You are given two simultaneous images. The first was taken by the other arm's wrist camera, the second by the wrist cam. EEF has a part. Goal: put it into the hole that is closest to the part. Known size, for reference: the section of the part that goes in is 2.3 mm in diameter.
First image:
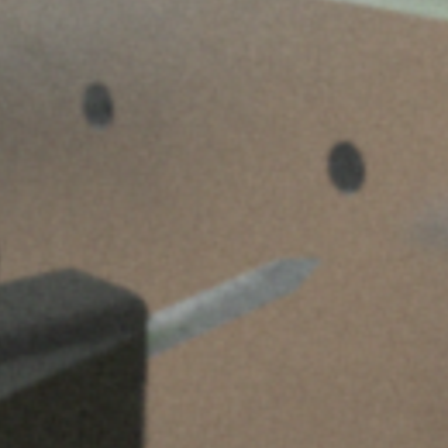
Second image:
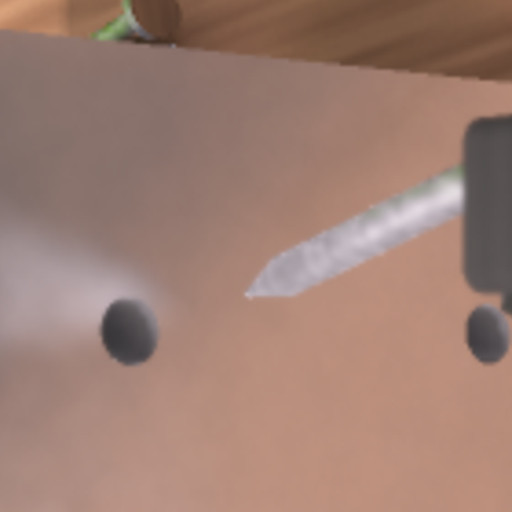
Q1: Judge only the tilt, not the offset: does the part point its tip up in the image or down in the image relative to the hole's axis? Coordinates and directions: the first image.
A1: up

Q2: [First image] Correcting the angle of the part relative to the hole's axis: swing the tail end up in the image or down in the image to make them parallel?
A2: up

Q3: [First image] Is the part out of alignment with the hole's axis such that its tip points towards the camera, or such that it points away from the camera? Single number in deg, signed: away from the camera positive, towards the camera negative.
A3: 10

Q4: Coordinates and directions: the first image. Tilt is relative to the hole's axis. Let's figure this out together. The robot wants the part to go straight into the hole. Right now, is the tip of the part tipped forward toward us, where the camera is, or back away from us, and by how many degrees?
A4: Back away from us, 10 degrees.
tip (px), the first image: (318, 260)
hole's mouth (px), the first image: (346, 168)
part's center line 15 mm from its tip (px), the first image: (169, 328)
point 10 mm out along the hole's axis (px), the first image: (232, 197)
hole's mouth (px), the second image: (130, 331)
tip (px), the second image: (248, 294)
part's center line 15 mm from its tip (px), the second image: (420, 208)
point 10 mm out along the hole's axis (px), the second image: (236, 315)
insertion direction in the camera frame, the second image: [-0.62, 0.08, 0.78]
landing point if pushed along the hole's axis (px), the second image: (206, 300)
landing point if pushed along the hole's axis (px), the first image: (362, 247)

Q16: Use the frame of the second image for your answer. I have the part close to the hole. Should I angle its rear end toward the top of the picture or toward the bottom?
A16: Bottom

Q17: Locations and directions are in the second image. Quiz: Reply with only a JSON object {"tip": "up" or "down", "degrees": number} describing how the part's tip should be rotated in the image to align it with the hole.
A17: {"tip": "up", "degrees": 11}
